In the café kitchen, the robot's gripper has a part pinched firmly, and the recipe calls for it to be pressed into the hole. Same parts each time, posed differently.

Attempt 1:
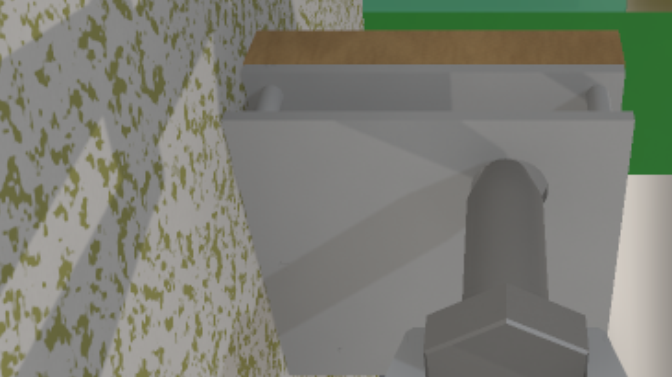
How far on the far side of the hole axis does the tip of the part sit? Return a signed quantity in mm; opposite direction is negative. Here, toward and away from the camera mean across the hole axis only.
-4.6
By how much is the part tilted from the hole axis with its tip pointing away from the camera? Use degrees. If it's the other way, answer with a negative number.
0.0
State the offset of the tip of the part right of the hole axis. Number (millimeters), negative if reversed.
-0.9
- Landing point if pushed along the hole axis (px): (504, 172)
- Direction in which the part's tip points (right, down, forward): [0.00, -0.69, 0.72]

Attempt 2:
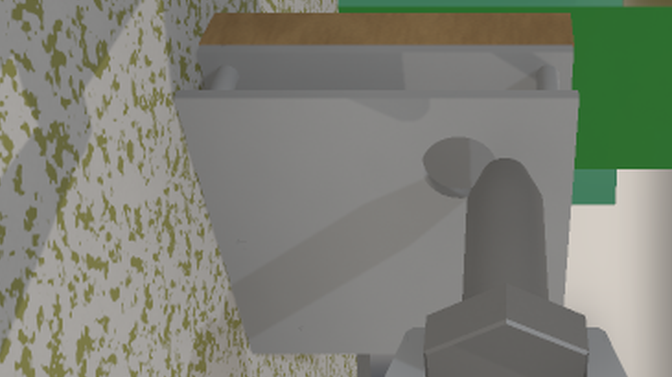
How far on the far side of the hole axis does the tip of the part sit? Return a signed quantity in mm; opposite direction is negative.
-3.9
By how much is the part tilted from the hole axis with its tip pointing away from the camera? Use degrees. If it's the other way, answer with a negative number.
0.0
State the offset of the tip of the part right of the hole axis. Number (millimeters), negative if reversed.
9.6
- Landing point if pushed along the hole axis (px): (504, 155)
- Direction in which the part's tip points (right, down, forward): [0.00, -0.70, 0.72]

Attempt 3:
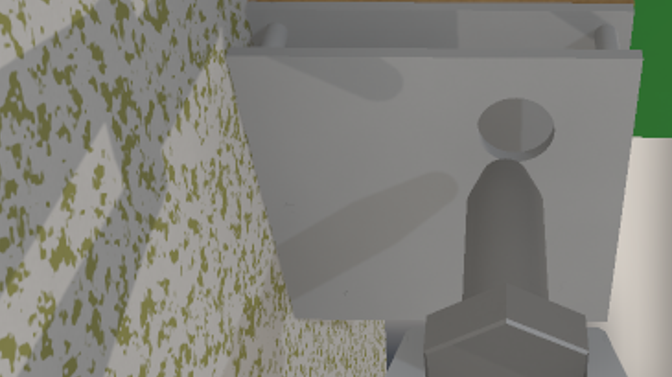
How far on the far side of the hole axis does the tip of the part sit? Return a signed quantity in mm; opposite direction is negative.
4.8
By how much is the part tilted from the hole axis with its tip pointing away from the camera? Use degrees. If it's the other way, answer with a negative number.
2.3
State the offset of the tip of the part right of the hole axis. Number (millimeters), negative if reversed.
-2.2
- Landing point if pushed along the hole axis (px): (505, 149)
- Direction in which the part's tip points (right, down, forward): [0.00, -0.69, 0.72]
